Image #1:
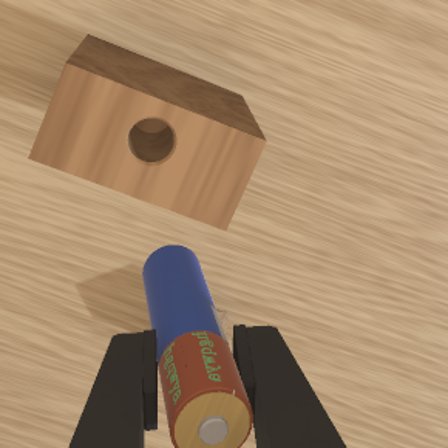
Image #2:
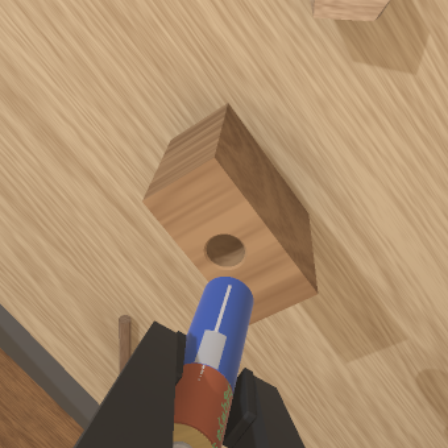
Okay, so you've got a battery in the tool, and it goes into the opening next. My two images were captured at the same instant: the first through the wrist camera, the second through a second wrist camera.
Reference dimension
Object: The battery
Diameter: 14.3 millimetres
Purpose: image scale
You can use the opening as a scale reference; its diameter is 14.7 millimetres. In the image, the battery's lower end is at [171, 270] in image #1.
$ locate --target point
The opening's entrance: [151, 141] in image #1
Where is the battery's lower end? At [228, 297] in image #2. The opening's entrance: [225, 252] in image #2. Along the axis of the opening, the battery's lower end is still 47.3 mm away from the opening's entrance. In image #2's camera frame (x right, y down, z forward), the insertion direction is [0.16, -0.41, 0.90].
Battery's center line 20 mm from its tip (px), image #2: [213, 345]
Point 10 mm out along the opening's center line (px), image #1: [150, 151]
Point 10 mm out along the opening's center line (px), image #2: [223, 268]

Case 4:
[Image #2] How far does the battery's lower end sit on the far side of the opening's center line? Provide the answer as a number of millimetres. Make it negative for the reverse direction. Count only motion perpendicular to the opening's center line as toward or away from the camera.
-18

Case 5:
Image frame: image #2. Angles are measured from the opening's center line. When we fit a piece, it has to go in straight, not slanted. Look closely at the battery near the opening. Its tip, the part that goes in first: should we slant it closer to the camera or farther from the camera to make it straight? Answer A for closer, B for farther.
A
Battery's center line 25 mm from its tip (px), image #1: [187, 333]
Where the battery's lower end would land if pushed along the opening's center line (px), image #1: [168, 193]

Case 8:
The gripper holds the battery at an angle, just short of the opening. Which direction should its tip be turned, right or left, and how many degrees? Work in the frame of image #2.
Left, 6 degrees

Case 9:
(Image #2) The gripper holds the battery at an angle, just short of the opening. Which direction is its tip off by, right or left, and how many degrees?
Right, 6 degrees

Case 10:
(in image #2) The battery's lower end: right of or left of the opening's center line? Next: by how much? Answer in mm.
3 mm right

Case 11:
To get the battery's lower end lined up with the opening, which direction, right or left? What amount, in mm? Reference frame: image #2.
3 mm left
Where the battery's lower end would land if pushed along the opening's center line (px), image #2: [238, 212]

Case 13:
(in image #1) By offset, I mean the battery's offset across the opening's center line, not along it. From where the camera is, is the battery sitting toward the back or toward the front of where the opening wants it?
back
